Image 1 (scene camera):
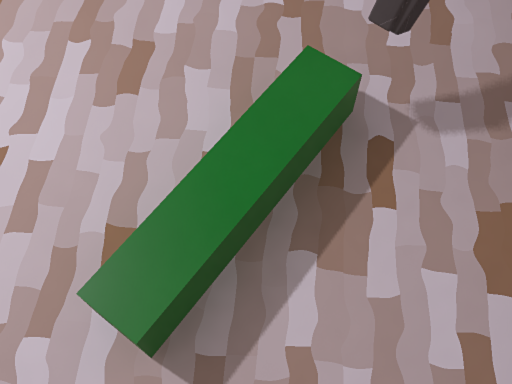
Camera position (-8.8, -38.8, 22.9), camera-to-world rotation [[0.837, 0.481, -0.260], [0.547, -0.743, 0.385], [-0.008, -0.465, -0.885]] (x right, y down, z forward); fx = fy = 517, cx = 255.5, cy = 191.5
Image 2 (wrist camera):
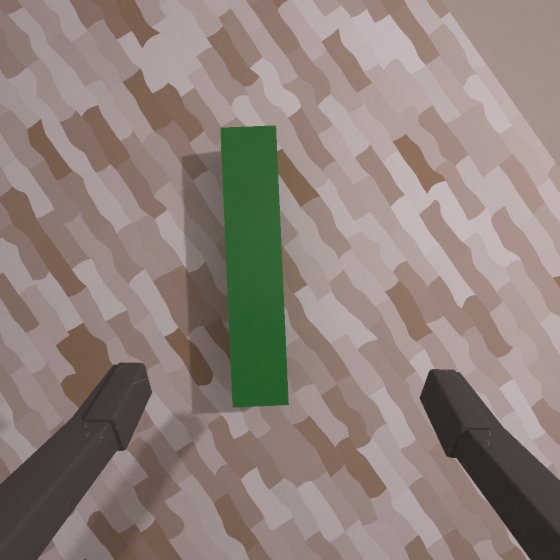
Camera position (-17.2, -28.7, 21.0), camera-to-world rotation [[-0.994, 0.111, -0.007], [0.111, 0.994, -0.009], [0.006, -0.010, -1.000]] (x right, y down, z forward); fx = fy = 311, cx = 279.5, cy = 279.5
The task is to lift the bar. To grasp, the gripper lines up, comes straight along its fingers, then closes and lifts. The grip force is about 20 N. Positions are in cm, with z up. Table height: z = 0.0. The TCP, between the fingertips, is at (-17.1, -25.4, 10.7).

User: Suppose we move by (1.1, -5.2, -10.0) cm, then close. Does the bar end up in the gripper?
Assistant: Yes.

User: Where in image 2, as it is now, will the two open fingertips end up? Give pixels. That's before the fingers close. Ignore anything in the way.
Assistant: (187, 254) and (326, 257)

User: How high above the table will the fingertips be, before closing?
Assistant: 0.7 cm
